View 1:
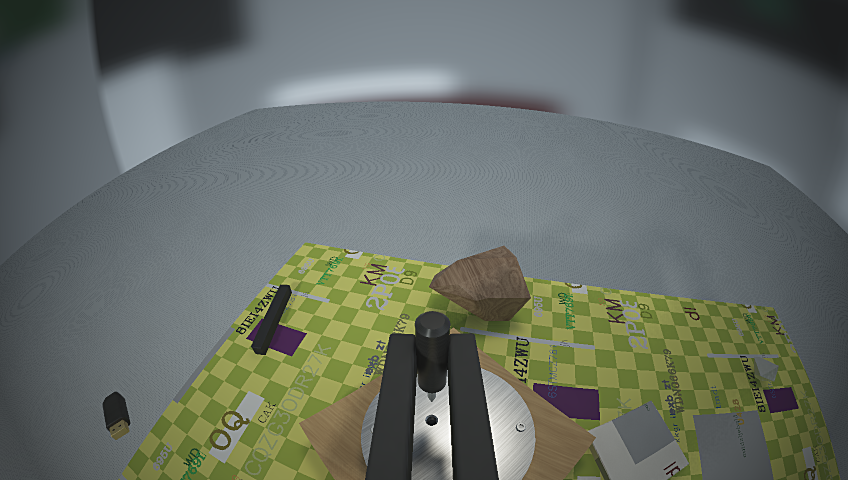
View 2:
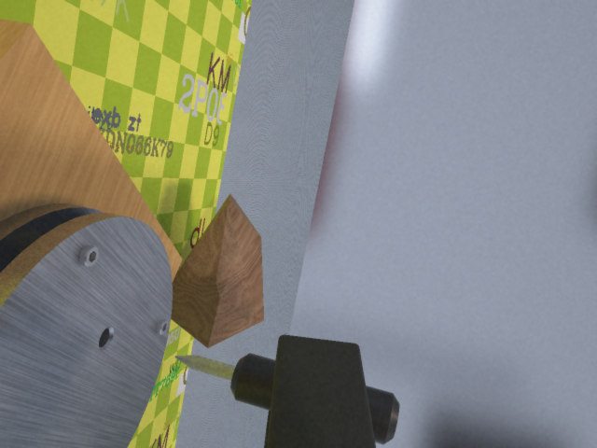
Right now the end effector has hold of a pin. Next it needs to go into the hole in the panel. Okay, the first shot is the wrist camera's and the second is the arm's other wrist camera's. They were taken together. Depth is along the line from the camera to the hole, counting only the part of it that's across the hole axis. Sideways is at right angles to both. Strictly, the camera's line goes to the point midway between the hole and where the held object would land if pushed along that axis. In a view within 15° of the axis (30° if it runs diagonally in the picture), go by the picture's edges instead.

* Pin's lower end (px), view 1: (431,401)
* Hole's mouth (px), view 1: (431,420)
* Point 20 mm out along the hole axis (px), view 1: (431,403)
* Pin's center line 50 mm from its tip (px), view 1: (432,339)
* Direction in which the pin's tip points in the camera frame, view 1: [0.01, 0.83, 0.56]
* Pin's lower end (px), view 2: (175,356)
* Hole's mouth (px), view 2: (106,338)
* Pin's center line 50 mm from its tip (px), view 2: (352,408)
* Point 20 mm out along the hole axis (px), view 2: (170,356)
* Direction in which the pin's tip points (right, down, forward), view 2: [-0.96, -0.21, 0.18]
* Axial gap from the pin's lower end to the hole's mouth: 21.1 mm
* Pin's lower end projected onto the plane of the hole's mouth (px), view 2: (107,337)
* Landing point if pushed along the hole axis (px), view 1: (431,419)
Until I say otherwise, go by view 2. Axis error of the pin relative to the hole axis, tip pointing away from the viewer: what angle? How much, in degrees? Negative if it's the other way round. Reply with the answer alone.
0
